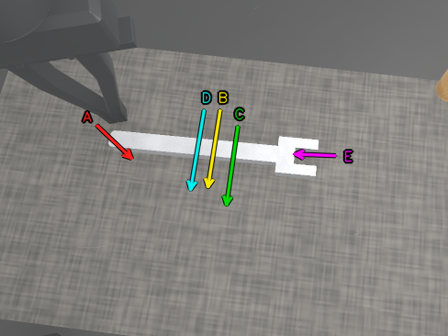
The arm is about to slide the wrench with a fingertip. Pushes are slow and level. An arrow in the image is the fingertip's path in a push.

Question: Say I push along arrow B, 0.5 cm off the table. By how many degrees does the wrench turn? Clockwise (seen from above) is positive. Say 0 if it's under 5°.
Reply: -18
